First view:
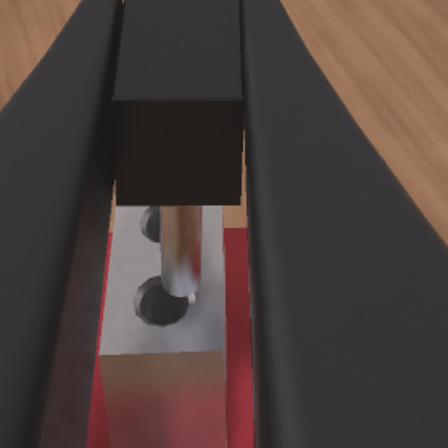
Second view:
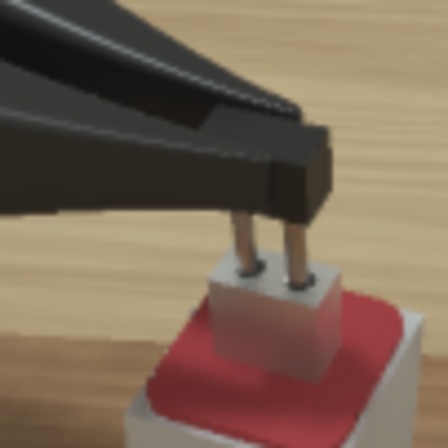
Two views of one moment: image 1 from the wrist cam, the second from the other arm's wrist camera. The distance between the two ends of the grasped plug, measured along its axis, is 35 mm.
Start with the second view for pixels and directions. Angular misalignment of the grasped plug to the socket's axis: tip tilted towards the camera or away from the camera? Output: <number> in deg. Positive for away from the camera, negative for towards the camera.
1
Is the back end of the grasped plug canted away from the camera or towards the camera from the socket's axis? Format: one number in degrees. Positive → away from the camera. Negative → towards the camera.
-1
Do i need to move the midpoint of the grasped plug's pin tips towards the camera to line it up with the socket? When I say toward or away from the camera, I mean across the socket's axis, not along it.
No
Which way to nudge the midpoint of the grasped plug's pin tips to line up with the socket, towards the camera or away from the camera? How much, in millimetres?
Away, 2.2 mm
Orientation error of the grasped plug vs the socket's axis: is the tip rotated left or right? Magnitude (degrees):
Right, 2°
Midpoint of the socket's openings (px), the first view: [166, 259]
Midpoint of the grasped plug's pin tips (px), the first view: [182, 239]
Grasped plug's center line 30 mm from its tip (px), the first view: [182, 54]
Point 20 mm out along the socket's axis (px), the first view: [157, 141]
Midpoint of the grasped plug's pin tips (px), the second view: [272, 270]
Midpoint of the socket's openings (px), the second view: [274, 273]
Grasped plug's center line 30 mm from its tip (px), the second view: [261, 155]
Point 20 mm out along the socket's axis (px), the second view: [271, 198]
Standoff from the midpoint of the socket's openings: 2.8 mm
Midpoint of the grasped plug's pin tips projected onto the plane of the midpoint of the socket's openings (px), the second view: [273, 280]
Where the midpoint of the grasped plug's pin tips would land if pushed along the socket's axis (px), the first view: [183, 254]
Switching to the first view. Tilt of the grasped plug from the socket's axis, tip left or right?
Left
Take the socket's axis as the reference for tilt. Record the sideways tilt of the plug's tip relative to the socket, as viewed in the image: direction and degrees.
Left, 2°
